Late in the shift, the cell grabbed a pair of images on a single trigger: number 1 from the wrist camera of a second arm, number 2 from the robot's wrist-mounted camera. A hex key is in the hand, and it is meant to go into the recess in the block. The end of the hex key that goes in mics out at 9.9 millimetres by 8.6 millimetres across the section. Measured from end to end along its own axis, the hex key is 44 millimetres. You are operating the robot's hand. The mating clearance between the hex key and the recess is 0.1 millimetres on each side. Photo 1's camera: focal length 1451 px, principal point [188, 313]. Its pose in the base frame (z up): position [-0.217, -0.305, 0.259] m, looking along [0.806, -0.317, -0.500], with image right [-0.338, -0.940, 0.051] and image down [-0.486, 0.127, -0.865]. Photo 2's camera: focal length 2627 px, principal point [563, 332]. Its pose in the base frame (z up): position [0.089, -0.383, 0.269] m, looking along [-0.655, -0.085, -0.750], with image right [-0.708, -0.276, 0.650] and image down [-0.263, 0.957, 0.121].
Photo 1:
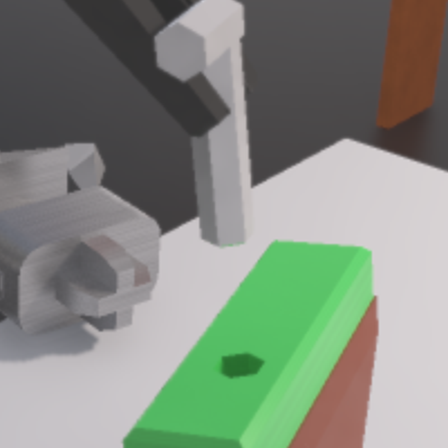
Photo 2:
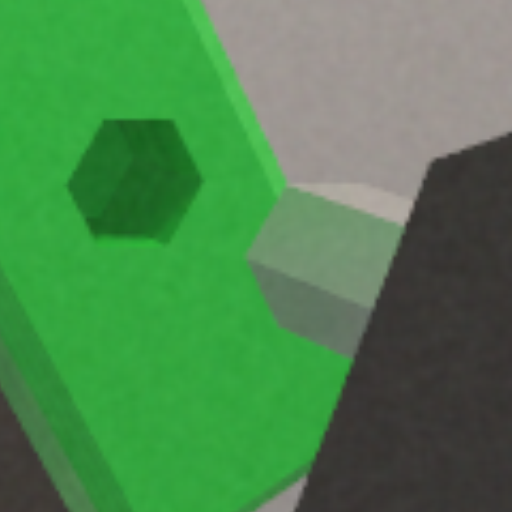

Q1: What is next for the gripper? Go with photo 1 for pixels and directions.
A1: It's lined up and straight, so slide it straight in.
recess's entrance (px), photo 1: [239, 365]
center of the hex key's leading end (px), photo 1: [228, 237]
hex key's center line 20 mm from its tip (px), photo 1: [219, 133]
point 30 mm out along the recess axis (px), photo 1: [226, 219]
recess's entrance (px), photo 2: [135, 183]
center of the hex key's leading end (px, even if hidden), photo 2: [314, 252]
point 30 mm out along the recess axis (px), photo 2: [344, 264]
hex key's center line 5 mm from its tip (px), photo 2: [354, 268]
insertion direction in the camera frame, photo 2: [-0.54, -0.20, 0.82]
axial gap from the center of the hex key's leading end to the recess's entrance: 0.0263 m
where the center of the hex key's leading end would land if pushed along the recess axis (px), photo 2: [135, 183]
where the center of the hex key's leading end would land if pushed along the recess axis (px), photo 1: [239, 365]
